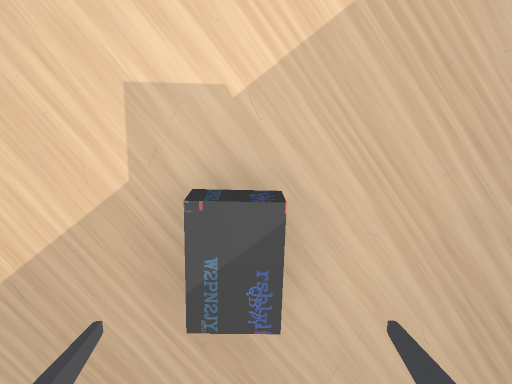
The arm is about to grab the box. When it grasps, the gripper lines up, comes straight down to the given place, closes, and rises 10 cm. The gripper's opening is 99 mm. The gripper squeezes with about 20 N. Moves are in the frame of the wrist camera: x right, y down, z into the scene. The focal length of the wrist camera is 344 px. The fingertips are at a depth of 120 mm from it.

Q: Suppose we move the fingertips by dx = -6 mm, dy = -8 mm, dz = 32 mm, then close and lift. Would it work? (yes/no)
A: no

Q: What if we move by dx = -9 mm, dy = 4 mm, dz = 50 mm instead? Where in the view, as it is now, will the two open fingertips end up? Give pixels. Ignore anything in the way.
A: [129, 293] and [329, 293]

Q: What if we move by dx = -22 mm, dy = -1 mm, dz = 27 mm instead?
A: [78, 299] and [312, 298]

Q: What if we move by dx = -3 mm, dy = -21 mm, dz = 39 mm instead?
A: [134, 246] and [349, 247]

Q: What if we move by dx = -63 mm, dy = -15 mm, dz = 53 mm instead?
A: [23, 255] and [222, 255]
